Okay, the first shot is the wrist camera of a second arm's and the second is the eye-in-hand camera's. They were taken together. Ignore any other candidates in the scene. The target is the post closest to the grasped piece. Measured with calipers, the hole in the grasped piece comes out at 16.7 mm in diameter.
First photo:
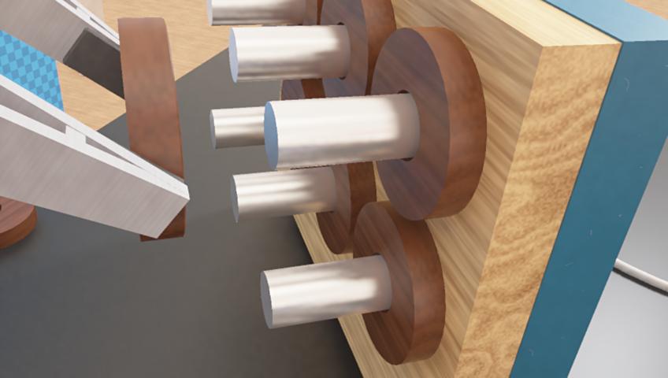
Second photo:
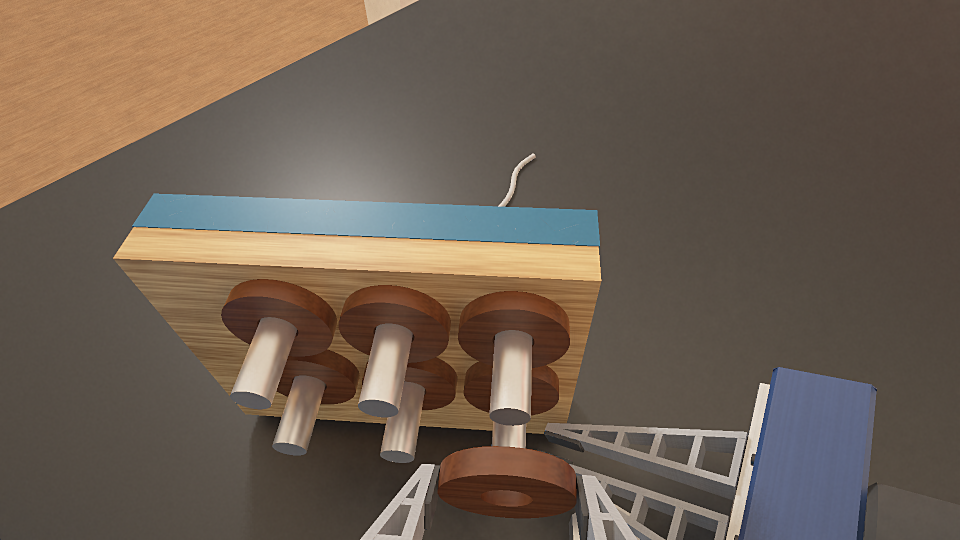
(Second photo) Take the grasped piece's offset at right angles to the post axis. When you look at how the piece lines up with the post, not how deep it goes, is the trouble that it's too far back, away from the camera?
No
